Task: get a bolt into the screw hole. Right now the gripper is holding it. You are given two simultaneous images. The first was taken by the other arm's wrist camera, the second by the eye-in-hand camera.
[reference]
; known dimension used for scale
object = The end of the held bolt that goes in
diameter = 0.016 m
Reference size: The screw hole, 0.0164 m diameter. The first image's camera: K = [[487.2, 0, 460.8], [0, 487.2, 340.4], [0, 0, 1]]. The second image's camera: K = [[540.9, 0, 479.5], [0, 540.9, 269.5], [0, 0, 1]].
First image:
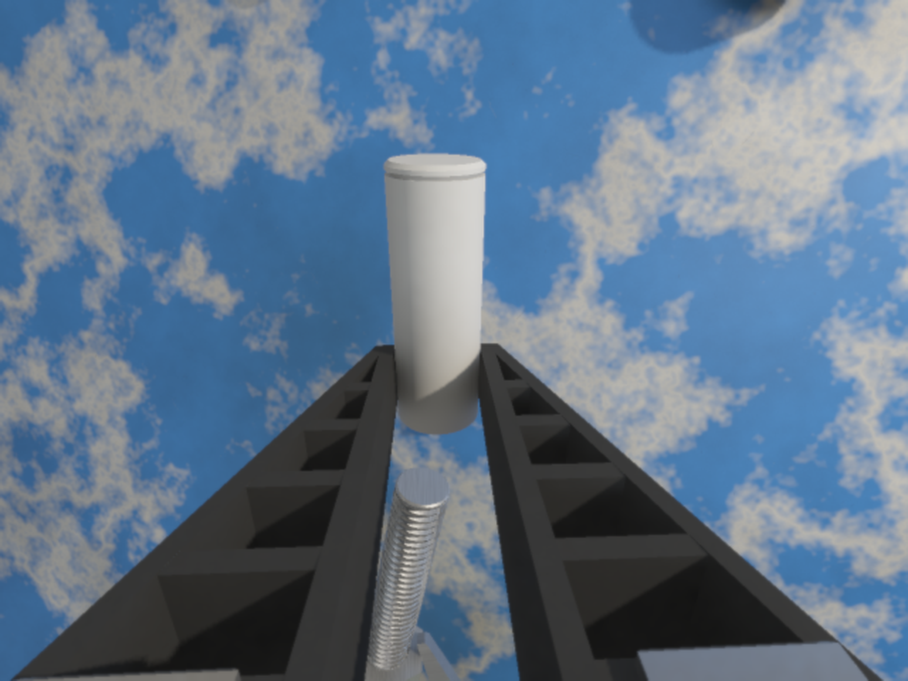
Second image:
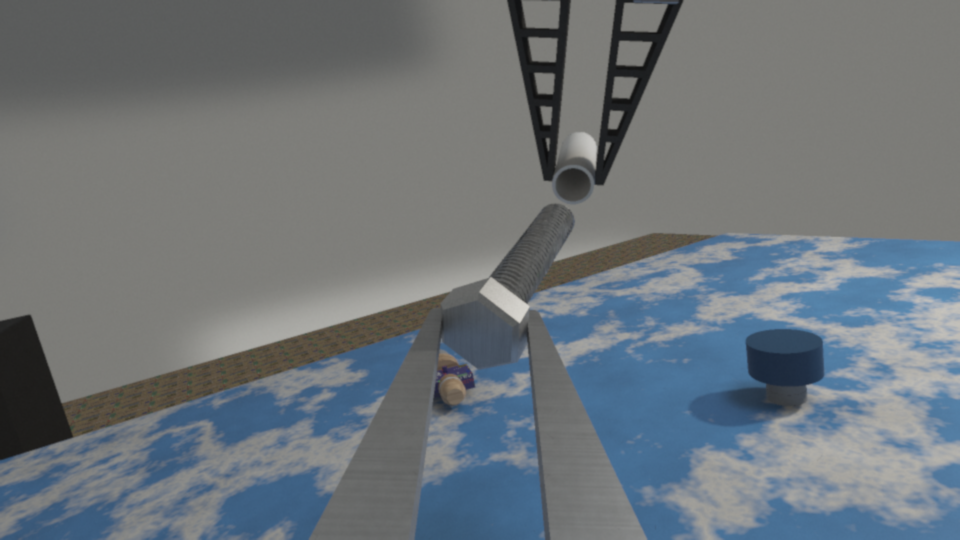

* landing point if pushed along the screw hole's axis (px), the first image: (420, 398)
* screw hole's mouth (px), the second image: (572, 185)

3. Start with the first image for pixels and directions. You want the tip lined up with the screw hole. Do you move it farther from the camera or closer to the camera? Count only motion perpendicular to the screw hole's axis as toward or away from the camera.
closer

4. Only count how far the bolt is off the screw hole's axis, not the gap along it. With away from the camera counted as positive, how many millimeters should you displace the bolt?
-5.3 mm
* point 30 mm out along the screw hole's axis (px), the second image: (568, 210)
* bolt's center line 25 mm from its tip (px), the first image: (409, 546)
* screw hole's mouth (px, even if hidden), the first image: (438, 409)
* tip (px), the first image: (423, 485)

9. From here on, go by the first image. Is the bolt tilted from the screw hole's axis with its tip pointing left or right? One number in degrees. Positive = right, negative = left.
+11

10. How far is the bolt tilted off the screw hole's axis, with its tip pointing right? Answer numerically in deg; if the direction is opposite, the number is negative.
+11
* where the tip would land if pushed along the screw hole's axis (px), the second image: (562, 194)
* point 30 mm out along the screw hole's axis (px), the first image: (439, 500)
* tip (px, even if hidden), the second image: (557, 219)

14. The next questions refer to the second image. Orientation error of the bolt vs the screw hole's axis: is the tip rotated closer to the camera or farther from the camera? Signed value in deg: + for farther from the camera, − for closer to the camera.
-1

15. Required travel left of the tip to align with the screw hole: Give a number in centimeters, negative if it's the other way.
-0.41
